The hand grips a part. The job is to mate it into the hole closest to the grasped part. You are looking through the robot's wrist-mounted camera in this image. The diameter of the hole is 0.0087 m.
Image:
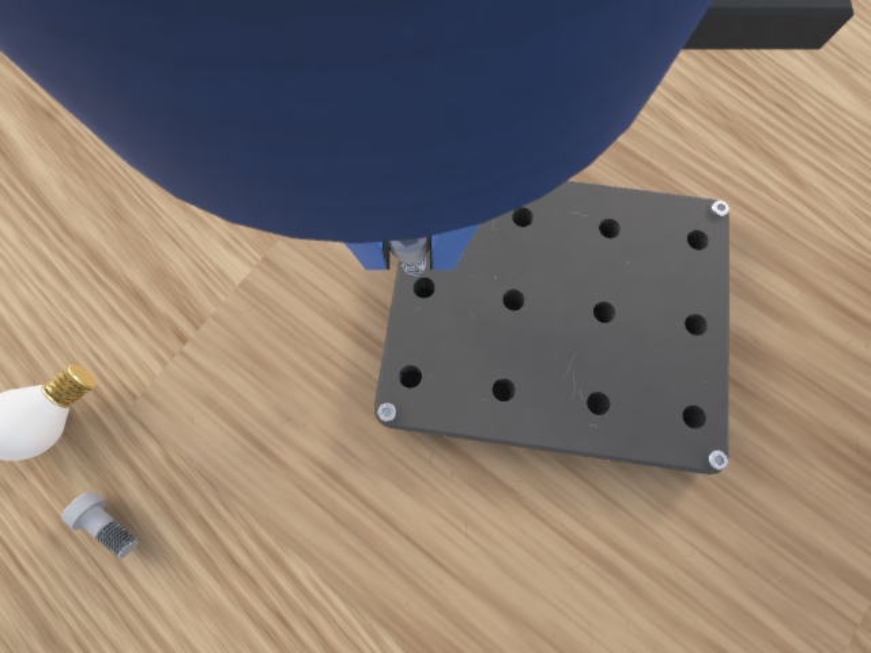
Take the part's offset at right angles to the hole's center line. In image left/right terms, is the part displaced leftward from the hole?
Yes
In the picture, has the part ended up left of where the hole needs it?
Yes
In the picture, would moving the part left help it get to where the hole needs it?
No
